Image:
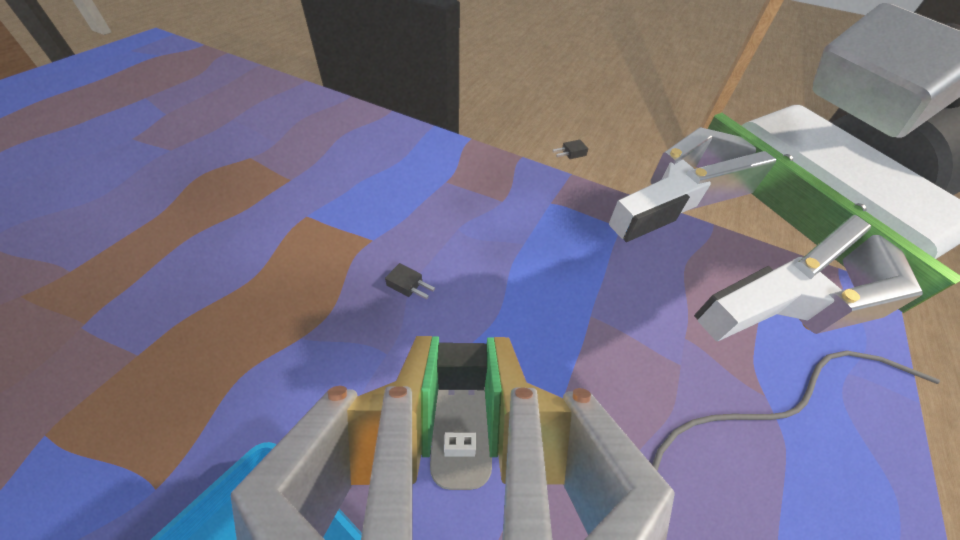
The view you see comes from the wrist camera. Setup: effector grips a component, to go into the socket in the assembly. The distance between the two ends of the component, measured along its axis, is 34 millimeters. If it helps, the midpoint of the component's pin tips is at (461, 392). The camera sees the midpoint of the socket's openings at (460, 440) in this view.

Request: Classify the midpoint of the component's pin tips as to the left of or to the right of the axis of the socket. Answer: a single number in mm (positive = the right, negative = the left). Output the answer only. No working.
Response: 0.0

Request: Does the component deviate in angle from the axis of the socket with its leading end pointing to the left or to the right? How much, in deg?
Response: 0.0°

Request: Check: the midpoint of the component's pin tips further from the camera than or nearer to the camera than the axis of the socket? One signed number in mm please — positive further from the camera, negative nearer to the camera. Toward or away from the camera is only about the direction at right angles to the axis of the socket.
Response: 0.6

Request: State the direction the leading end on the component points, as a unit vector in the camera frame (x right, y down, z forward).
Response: [-0.06, 0.63, 0.77]

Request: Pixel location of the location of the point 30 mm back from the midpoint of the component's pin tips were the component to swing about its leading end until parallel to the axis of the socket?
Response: (462, 358)

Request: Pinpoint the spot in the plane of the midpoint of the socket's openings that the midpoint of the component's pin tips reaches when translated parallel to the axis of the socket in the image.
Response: (460, 439)
